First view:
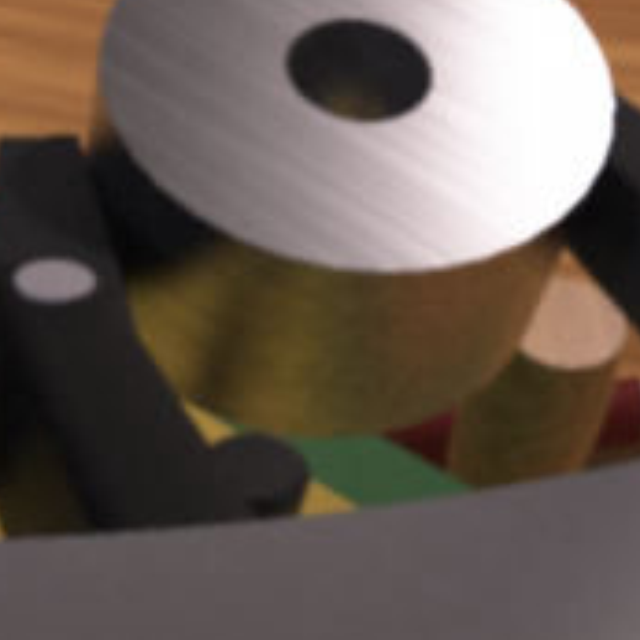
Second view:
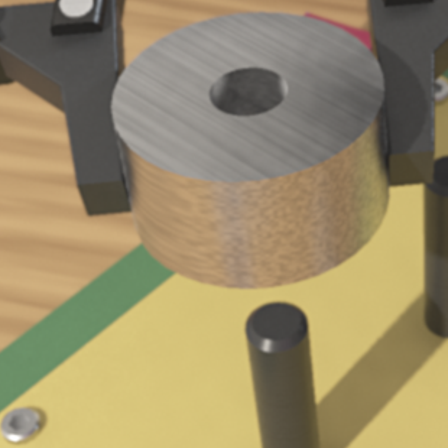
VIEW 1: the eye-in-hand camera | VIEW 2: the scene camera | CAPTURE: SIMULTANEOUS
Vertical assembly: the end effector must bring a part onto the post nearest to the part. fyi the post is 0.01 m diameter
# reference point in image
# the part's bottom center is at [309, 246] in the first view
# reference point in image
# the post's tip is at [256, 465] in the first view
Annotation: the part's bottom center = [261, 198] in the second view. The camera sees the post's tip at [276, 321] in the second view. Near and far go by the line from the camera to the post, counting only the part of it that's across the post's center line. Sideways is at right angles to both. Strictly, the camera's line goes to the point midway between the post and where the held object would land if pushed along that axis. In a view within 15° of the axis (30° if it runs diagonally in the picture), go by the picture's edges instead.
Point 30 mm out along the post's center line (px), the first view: [313, 229]
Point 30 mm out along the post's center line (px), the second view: [260, 189]
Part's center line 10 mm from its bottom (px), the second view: [254, 144]
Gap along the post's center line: 2.82 cm
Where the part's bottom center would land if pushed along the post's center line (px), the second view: [276, 321]
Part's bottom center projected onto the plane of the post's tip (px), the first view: [256, 465]
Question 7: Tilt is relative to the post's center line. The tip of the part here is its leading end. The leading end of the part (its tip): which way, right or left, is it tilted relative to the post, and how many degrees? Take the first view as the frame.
Left, 3°
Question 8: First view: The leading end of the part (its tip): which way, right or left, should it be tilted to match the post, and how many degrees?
Right, 3°
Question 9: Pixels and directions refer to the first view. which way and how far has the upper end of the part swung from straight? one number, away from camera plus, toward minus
-5°
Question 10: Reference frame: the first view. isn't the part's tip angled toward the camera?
no
